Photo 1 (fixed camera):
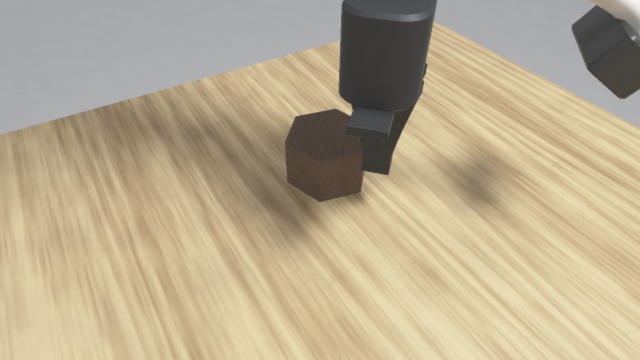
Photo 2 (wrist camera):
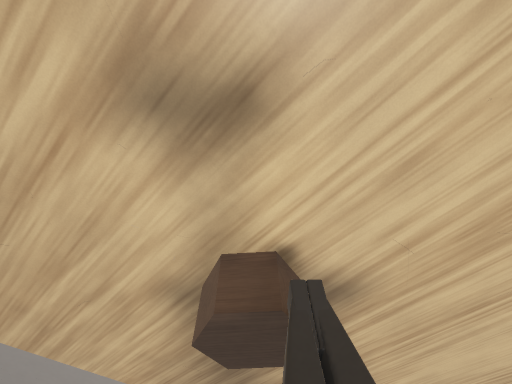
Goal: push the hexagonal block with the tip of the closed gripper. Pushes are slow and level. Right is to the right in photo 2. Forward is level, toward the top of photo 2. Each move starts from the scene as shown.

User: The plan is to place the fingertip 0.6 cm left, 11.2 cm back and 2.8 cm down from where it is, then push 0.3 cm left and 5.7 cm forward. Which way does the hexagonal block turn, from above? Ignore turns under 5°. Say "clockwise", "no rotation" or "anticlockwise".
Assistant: anticlockwise

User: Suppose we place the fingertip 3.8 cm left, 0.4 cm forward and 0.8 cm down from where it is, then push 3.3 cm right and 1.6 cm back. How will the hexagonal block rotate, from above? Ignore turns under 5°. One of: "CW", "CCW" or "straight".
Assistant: CW

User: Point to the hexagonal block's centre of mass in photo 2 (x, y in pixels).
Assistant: (251, 310)
